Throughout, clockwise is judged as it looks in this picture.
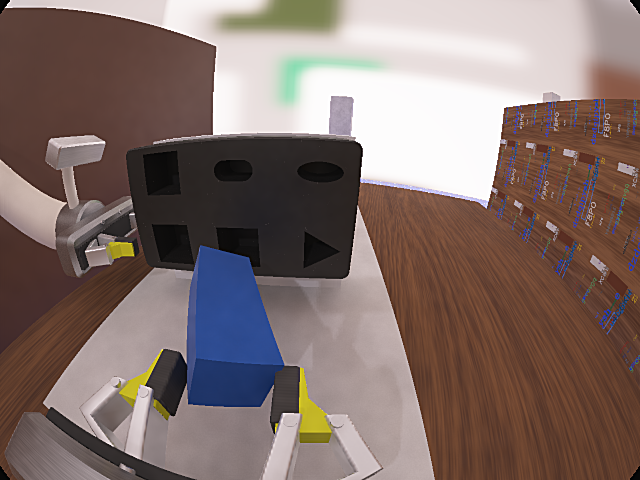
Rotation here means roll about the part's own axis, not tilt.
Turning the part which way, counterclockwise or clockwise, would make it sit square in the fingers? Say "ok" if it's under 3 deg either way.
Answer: counterclockwise
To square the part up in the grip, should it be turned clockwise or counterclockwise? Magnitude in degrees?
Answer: counterclockwise, 23 deg
